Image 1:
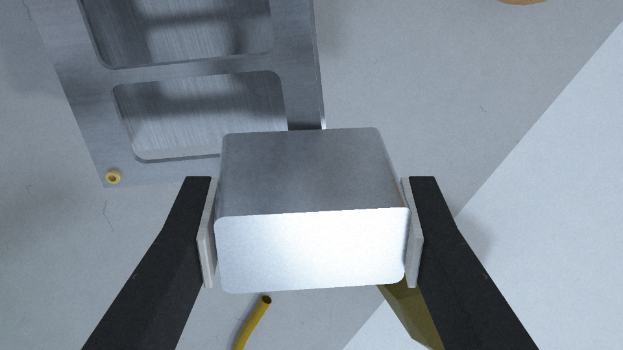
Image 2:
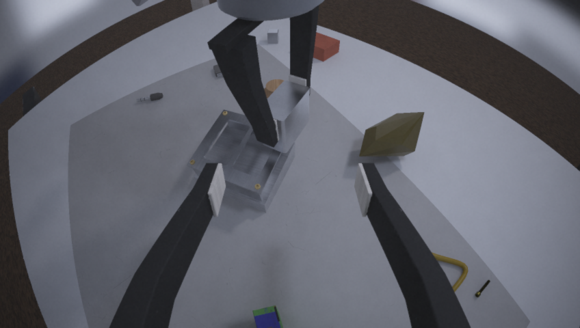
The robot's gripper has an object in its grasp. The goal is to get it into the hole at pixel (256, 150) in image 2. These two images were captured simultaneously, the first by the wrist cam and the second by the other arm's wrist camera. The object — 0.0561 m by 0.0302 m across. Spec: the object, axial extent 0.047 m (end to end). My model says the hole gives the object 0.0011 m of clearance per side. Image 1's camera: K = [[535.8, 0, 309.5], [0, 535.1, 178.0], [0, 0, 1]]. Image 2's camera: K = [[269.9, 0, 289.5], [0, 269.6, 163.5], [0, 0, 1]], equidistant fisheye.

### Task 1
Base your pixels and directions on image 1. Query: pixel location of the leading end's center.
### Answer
[302, 166]
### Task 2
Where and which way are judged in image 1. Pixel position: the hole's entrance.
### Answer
[202, 119]
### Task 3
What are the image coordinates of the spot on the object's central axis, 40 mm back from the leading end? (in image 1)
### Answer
[312, 237]
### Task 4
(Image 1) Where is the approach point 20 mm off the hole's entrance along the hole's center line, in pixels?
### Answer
[192, 150]
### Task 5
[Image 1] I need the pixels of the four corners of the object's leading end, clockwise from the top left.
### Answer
[220, 133], [381, 126], [375, 195], [228, 203]
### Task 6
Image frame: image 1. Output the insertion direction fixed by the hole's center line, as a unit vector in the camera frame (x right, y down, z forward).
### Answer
[0.00, -0.59, 0.81]
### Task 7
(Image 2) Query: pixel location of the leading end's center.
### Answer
[286, 131]
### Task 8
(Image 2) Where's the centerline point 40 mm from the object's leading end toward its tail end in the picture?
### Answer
[284, 104]
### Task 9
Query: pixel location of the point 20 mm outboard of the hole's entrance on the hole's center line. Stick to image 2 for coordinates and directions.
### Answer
[253, 139]
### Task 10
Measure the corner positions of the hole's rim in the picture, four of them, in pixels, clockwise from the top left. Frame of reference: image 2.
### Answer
[255, 126], [281, 134], [258, 177], [230, 167]
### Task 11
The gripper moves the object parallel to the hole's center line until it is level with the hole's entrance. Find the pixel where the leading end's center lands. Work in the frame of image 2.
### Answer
[286, 133]
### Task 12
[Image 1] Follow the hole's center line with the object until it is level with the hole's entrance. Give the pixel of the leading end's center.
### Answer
[302, 161]
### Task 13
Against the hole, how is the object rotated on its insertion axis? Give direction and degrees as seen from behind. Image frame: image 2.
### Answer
Clockwise 6°
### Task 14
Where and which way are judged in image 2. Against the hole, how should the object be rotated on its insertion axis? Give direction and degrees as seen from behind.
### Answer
Anticlockwise 6°
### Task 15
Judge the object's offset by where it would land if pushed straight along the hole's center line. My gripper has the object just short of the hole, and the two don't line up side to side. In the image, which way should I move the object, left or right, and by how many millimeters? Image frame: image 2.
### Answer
Left, 35.7 mm
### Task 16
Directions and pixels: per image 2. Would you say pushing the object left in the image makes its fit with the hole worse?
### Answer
No
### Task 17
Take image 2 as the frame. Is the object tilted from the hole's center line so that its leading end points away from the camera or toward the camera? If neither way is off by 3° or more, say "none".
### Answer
toward
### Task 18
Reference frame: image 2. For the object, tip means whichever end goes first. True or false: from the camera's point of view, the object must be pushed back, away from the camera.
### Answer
False
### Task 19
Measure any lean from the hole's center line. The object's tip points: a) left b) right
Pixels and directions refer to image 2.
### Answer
a
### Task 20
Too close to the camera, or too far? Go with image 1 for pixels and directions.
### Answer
Too far.
